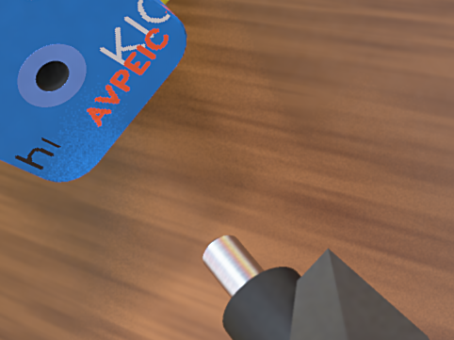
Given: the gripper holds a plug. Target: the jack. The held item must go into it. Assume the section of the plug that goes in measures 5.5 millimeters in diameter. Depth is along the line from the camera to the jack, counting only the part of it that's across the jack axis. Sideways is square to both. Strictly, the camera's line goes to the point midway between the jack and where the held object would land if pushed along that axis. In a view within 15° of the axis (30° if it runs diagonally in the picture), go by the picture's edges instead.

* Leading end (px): (218, 247)
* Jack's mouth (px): (52, 76)
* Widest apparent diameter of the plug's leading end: 29 px
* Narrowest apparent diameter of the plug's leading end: 18 px
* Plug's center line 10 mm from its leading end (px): (258, 297)
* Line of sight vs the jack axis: 39°
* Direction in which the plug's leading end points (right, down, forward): [-0.56, -0.62, 0.55]
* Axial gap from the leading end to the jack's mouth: 50.2 mm
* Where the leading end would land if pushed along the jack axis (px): (59, 54)
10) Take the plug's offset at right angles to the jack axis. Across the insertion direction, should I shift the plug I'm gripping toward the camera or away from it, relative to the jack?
I should shift it away from the camera.
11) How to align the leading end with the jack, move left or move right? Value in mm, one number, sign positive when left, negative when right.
3.1
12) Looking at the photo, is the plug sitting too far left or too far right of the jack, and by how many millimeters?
Too far right, 3.1 mm
